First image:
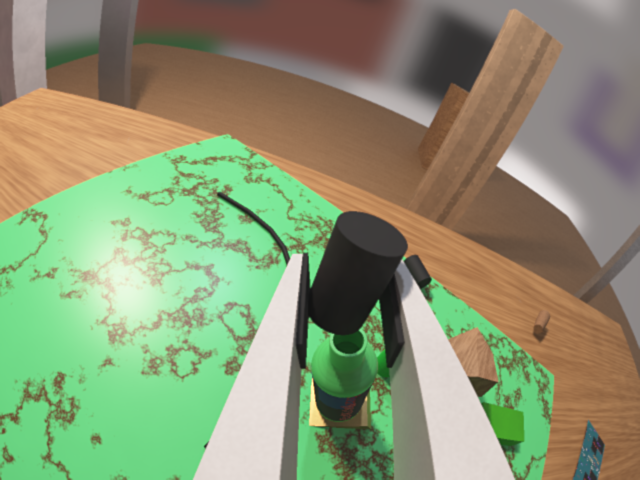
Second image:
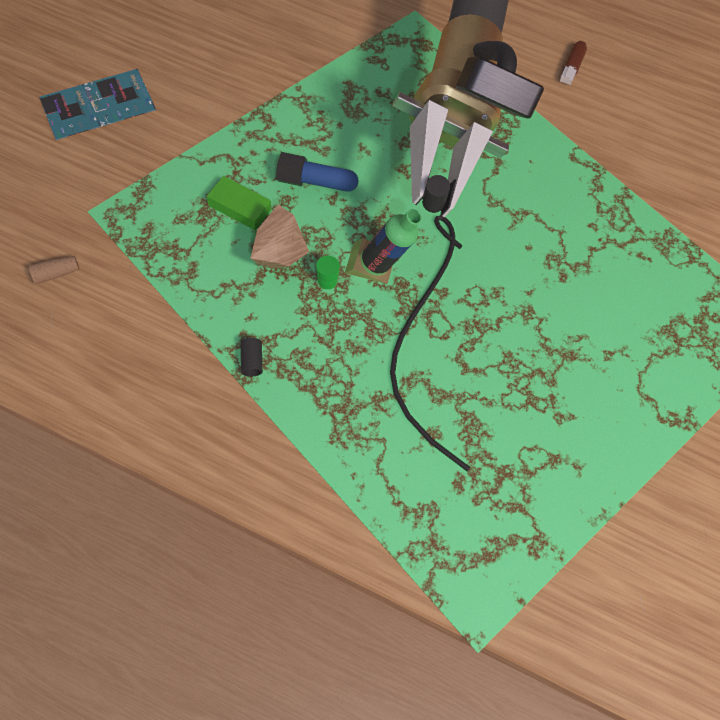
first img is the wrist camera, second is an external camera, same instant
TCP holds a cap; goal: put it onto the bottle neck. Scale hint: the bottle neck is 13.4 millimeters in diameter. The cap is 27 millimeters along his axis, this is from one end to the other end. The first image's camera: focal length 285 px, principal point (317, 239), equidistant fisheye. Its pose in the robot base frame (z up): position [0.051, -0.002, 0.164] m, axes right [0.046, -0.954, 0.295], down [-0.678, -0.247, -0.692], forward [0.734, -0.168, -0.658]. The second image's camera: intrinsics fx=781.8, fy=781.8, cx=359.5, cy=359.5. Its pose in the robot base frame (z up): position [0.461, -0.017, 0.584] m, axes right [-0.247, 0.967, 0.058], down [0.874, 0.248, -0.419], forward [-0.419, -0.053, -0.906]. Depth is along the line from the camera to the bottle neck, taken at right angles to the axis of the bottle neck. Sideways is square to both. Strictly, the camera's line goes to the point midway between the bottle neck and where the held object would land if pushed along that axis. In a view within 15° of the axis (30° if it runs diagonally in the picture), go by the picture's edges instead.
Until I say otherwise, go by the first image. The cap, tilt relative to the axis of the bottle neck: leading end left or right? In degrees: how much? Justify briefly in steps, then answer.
Leading end at (335, 310)
20 mm back along its center line: (362, 255)
If it were straight, that would be at (337, 262)
The difference has a component of 24.1 px right
At about 4.34 px/mm, that's 24.1 / 4.34 = 5.6 mm
Its back end leans asin(5.6 / 20) = 16° that way, so its leading end points left
Answer: left, 16°
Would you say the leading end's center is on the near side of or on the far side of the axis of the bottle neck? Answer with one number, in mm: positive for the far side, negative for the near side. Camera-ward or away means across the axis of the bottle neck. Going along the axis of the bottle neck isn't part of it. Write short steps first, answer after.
The first image: leading end at (335, 310), bottle neck at (348, 340)
The second image: leading end at (433, 202), bottle neck at (414, 216)
Let g be the gap along the axis, d the offset away from the first image's camera, and s the offset to the right in the first image
s ≈ -4.9 mm
In the first image it looks 7.6 mm out along the axis: 0.46 g + 0.89 d + 0.05 s = 7.6
In the second image it looks 17.3 mm out along the axis: 0.63 g - 0.75 d - 0.22 s = 17.3
Solving: g = 22.4 mm, d = -2.8 mm
Answer: -2.8
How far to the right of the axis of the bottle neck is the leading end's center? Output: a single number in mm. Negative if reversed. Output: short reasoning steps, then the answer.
Leading end at (335, 310), bottle neck at (348, 340)
Gap along the axis ≈ 22.4 mm
Pushed straight on, it lands at (333, 345)
Its miss has a component of 14.3 px left
Scale that way ≈ 2.91 px/mm
Offset = 14.3 / 2.91 = 4.9 mm
Answer: -4.9
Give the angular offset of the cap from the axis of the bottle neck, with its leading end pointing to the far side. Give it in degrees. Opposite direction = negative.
-11
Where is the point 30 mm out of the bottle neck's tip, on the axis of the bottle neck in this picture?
(355, 287)
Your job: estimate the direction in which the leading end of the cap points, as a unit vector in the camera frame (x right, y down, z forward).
[-0.28, 0.80, 0.53]
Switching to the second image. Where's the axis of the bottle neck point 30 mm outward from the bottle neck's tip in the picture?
(431, 197)
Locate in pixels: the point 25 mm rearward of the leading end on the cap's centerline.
(437, 186)
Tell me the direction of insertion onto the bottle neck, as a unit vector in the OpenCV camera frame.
[-0.36, 0.32, 0.88]
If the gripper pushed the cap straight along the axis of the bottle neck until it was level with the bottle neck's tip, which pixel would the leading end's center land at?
(420, 216)
